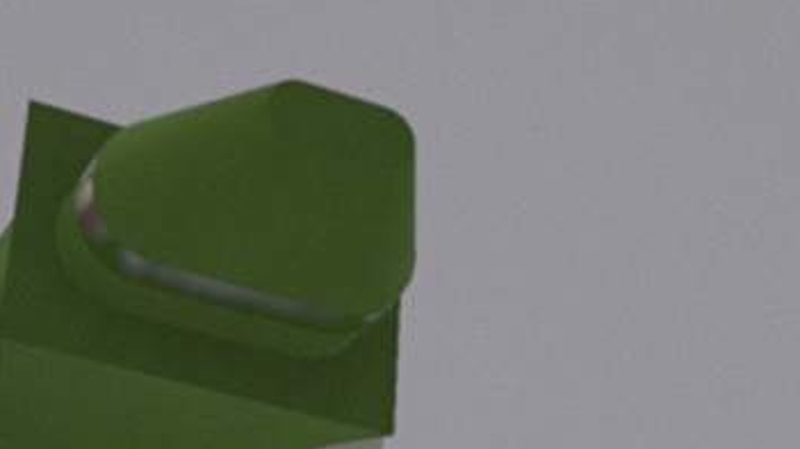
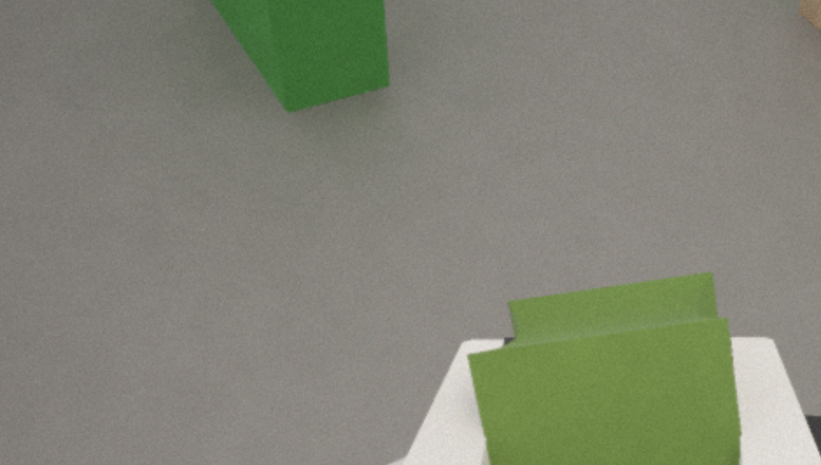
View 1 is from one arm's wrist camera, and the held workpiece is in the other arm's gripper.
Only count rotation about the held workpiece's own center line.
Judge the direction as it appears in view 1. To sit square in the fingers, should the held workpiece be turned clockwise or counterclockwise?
Counterclockwise
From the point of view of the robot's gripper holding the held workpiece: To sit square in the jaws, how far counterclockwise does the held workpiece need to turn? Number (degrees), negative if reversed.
-7.7
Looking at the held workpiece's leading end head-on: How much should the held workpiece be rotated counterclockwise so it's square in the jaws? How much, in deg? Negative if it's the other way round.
7.7
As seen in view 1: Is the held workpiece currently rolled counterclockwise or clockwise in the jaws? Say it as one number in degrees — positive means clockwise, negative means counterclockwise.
7.7
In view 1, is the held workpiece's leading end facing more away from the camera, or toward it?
Toward
